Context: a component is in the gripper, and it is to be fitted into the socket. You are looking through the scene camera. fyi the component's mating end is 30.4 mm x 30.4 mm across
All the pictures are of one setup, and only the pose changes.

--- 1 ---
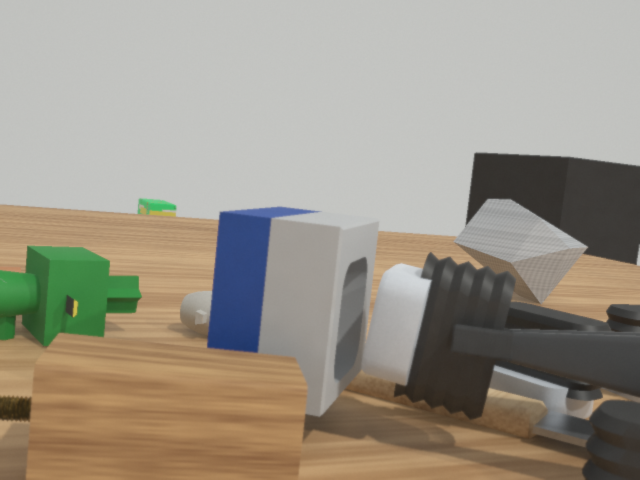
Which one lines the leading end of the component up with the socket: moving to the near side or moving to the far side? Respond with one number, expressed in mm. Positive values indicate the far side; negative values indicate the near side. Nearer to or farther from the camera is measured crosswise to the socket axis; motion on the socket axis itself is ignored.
-1

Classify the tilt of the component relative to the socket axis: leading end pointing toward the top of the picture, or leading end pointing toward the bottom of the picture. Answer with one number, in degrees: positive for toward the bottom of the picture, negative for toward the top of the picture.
-6.4

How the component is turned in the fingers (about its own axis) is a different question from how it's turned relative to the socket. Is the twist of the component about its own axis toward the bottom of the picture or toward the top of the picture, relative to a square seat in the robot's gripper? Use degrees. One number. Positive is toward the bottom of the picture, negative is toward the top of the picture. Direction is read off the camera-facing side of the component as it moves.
9.6

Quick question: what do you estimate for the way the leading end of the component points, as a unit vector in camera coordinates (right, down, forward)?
[-0.94, -0.24, 0.24]

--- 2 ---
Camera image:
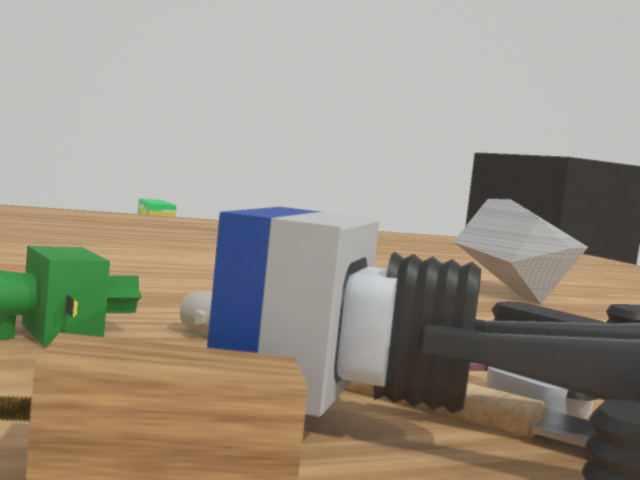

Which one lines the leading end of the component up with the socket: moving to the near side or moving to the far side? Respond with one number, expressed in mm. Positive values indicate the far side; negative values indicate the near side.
0

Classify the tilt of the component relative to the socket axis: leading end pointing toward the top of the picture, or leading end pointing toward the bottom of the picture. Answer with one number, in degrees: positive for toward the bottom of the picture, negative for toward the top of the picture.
0.1

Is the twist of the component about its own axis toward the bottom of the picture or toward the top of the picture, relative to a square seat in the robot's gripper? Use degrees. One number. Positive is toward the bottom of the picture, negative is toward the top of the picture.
2.8

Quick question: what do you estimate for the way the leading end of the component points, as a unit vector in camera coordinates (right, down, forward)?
[-0.96, -0.12, 0.25]

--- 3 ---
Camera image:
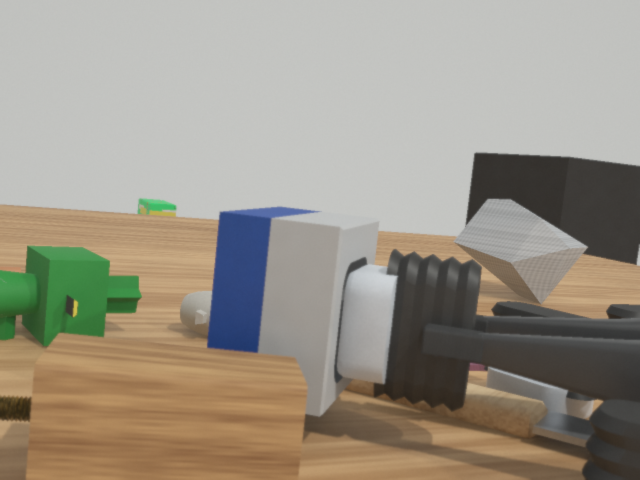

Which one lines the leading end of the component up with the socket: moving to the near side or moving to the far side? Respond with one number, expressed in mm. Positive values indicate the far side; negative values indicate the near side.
0

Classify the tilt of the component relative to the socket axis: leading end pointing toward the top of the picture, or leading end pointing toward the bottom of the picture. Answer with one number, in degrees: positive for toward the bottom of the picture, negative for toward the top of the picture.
0.0

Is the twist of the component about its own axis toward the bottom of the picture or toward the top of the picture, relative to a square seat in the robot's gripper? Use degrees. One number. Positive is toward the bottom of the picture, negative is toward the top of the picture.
0.0

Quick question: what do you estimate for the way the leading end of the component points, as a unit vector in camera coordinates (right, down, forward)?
[-0.96, -0.13, 0.25]

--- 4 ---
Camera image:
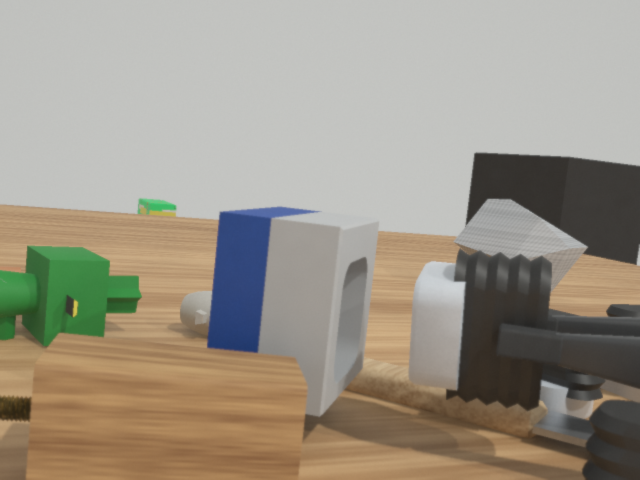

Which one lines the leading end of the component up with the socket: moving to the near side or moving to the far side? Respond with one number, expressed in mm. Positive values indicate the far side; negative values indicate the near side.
1

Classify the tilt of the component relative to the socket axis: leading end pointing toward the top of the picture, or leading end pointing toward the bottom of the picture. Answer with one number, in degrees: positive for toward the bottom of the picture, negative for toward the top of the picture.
2.1

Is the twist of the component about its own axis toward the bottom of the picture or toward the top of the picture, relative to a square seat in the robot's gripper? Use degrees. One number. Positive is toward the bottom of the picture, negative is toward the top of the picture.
8.9

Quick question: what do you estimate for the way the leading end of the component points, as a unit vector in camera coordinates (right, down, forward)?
[-0.96, -0.09, 0.26]

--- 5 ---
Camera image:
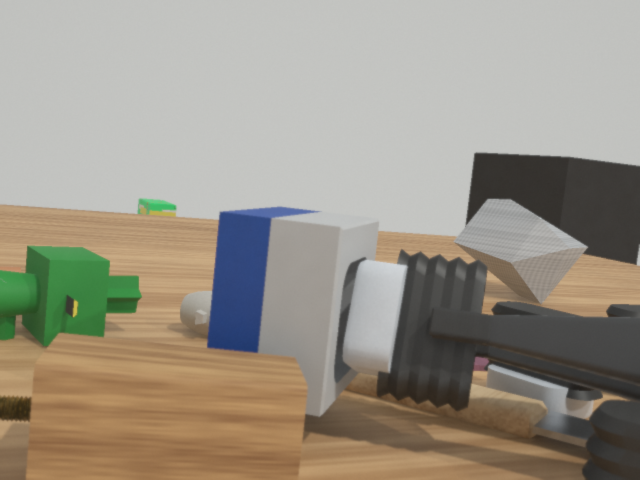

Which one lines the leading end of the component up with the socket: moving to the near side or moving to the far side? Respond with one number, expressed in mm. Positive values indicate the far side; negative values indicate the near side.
-1

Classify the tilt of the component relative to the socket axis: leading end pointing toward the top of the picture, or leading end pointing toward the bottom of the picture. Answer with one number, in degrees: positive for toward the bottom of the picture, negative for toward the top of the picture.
-0.4

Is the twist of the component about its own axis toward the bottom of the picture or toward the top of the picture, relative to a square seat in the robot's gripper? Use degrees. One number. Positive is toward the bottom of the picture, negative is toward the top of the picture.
0.0

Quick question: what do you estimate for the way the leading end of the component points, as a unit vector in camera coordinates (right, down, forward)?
[-0.96, -0.13, 0.23]

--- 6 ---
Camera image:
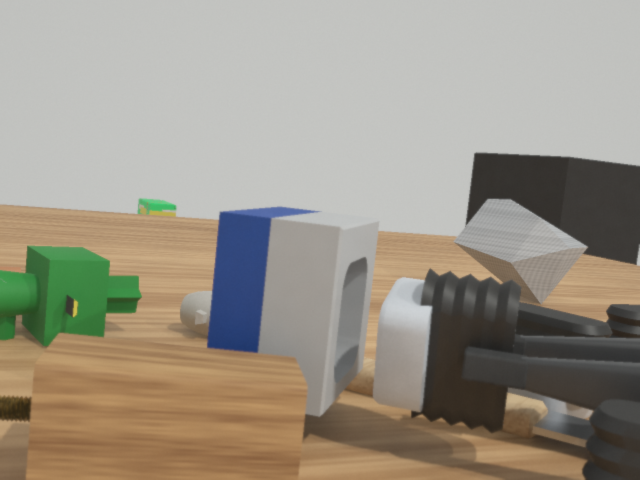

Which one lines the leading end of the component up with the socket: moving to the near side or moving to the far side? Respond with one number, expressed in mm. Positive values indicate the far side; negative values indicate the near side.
4

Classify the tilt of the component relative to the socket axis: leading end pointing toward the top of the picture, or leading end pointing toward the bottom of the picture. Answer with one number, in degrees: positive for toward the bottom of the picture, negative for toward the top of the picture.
-0.2

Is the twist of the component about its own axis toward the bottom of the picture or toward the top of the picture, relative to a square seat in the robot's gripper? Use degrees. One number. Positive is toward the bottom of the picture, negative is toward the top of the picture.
12.9

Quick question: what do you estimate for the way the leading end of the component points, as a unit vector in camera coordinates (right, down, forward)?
[-0.96, -0.13, 0.26]

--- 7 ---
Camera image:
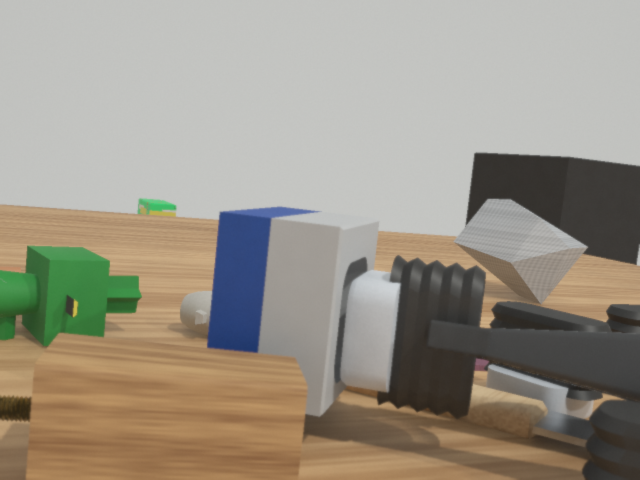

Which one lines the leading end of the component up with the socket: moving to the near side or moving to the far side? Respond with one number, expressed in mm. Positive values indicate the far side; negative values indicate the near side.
2

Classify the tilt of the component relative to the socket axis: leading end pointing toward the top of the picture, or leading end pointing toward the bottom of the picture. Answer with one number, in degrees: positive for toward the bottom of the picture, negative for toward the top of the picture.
0.2

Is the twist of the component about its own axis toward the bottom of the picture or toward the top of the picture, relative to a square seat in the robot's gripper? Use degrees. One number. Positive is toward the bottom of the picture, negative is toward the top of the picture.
14.8

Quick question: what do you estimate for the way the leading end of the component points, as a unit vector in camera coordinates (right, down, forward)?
[-0.96, -0.12, 0.25]

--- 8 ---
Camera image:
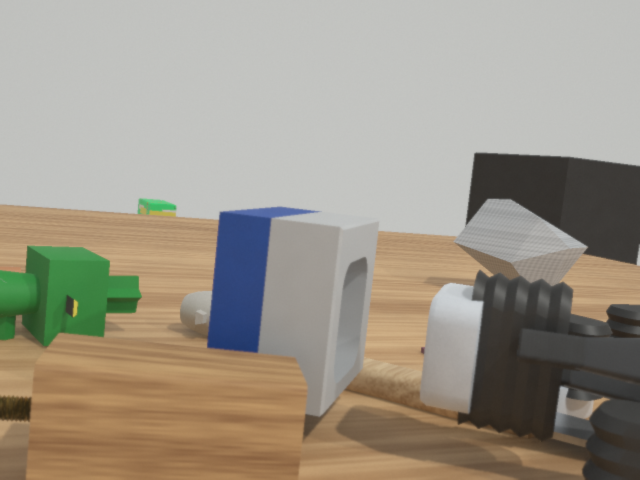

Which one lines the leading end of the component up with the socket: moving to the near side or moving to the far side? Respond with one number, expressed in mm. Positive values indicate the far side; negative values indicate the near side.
3

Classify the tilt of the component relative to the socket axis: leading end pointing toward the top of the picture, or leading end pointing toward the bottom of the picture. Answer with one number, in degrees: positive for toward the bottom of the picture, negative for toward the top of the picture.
-0.7

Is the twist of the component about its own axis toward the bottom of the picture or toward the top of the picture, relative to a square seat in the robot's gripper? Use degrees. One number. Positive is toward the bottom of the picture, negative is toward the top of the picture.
26.3

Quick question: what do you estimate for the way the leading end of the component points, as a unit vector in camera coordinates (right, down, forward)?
[-0.95, -0.13, 0.30]
